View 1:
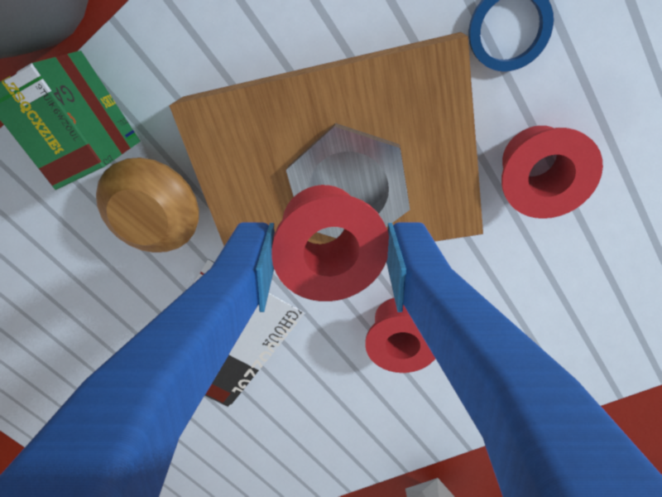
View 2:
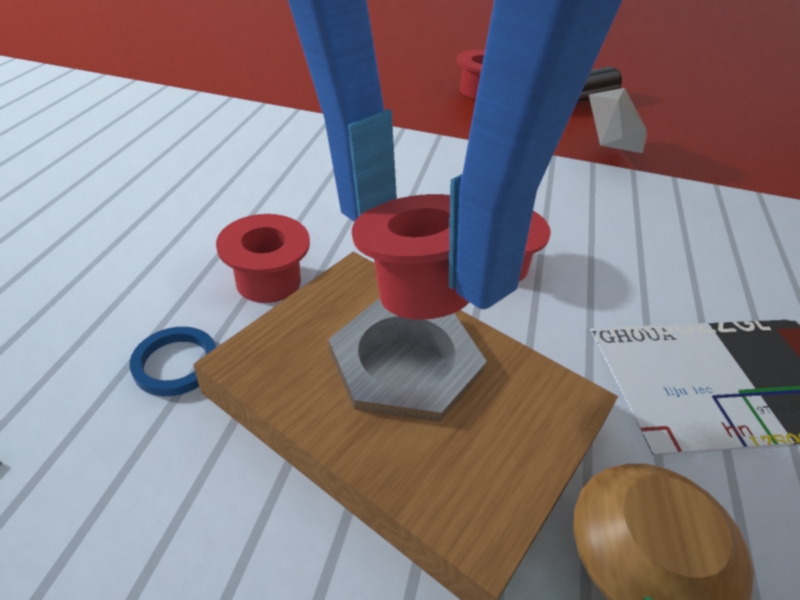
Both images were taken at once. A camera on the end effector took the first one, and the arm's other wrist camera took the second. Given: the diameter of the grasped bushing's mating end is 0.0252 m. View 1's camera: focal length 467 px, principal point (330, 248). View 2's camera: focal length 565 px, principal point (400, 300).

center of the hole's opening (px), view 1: (348, 190)
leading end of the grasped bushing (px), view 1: (321, 221)
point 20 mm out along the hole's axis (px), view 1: (345, 213)
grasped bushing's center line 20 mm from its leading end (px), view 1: (331, 251)
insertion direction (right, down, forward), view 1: [0.08, -0.50, 0.86]
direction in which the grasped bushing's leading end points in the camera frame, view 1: [-0.16, -0.48, 0.86]
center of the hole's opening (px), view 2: (407, 350)
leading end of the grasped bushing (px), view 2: (427, 291)
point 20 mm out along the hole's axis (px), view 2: (412, 303)
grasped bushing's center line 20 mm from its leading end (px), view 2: (420, 223)
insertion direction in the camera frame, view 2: [-0.06, 0.73, 0.68]
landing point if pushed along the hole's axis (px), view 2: (417, 368)
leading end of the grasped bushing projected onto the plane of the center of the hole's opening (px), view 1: (329, 184)
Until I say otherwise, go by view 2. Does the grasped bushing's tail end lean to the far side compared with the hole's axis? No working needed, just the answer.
yes
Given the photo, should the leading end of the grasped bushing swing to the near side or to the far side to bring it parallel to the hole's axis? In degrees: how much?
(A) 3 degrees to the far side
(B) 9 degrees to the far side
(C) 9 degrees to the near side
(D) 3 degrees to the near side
B
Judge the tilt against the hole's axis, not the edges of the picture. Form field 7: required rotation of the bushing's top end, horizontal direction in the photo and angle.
Right, 11°
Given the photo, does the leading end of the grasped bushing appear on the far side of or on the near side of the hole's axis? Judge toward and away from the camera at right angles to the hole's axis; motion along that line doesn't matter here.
near side
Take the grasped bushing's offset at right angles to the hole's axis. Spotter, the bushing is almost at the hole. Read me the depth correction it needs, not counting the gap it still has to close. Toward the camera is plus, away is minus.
-6.6 mm
